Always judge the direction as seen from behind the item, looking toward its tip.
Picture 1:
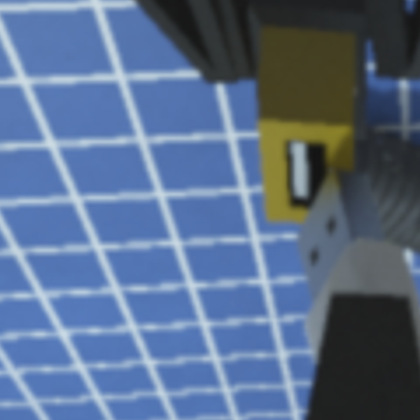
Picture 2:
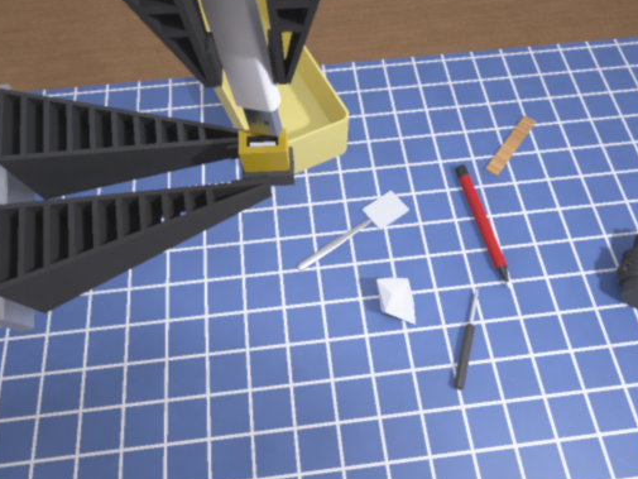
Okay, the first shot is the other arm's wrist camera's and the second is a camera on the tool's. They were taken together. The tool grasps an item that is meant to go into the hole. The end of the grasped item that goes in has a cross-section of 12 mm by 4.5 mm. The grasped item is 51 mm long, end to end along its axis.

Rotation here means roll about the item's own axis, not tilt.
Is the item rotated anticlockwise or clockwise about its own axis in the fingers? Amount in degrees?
clockwise, 24 degrees
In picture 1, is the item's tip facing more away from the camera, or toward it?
away
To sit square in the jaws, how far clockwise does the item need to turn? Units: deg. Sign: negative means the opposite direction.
-24
